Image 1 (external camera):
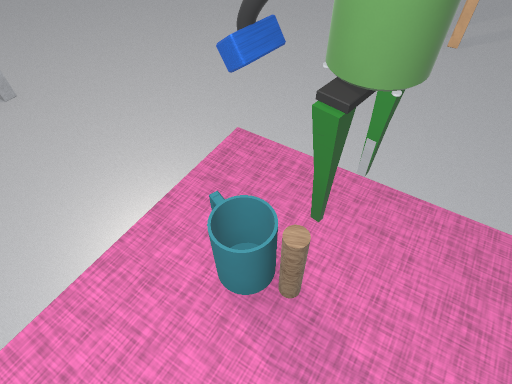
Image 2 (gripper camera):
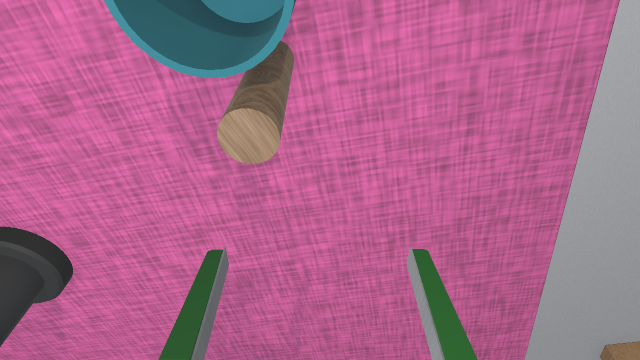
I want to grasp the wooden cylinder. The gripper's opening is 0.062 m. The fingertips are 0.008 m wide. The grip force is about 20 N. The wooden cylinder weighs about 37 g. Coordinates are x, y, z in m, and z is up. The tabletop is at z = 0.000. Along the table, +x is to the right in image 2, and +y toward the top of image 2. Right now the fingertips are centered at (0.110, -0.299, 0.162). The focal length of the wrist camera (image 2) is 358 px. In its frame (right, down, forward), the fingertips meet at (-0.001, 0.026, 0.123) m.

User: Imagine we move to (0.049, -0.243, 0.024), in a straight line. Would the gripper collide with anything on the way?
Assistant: Yes

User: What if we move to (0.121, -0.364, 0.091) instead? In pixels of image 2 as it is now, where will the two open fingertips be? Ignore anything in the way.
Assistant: (284, 244) and (386, 244)

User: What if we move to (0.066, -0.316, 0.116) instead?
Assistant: (159, 209) and (290, 208)

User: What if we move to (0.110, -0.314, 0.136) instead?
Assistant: (243, 235) and (389, 235)

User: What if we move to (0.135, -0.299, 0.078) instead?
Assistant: (306, 138) and (422, 138)

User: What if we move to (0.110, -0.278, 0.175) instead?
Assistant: (206, 238) and (429, 237)

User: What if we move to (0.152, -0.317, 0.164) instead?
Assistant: (347, 295) and (516, 294)

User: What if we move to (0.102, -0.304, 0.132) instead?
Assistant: (223, 210) and (371, 210)
